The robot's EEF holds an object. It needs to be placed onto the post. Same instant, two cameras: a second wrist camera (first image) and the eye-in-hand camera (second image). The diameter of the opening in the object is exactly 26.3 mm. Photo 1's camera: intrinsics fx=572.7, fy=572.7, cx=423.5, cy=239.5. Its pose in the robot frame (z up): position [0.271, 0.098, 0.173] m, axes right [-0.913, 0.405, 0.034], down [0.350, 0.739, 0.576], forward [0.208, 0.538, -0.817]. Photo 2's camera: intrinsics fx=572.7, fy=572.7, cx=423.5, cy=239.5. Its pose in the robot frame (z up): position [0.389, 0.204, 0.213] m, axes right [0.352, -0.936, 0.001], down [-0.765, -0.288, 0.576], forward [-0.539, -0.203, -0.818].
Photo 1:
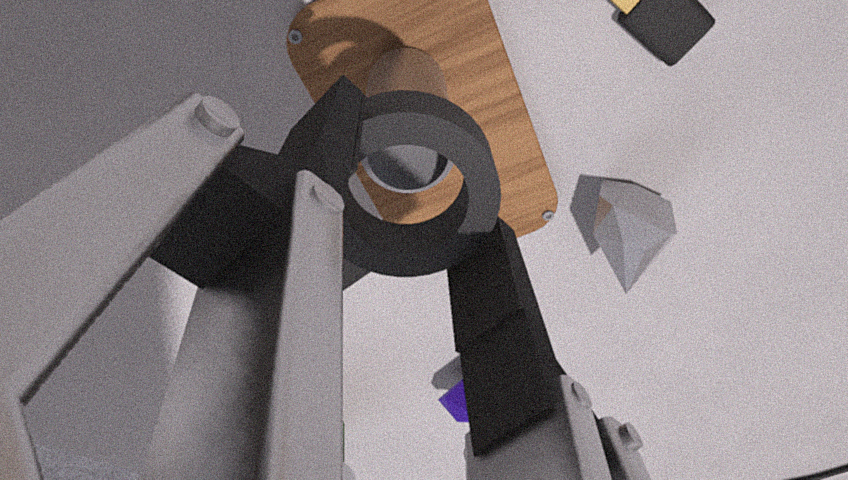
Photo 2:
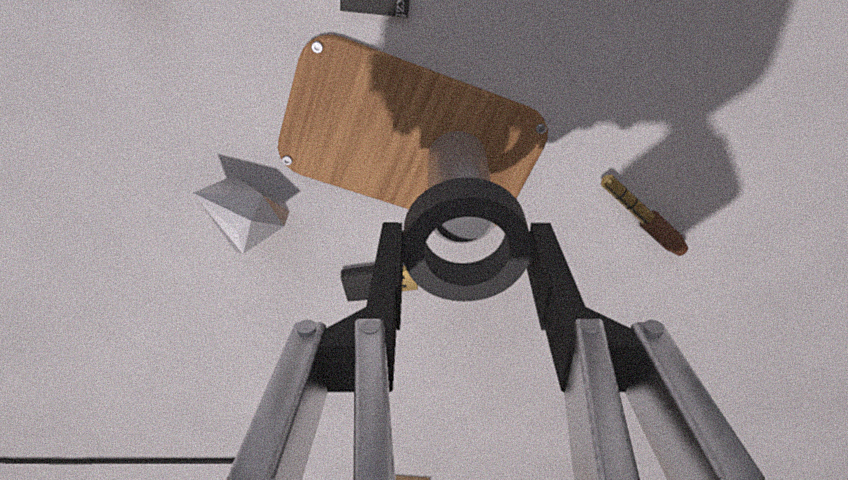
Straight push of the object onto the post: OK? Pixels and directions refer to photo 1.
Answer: Yes. It's lined up and straight, so guide it straight on.
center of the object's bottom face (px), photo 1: (405, 175)
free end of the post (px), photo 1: (408, 154)
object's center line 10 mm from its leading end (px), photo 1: (405, 197)
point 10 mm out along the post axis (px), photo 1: (408, 174)
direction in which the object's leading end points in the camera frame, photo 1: [-0.03, -0.57, 0.82]
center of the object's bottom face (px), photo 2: (464, 230)
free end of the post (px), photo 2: (463, 218)
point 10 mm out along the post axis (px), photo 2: (464, 235)
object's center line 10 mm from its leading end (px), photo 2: (466, 248)
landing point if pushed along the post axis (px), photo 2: (463, 216)
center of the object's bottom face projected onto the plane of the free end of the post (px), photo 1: (405, 157)
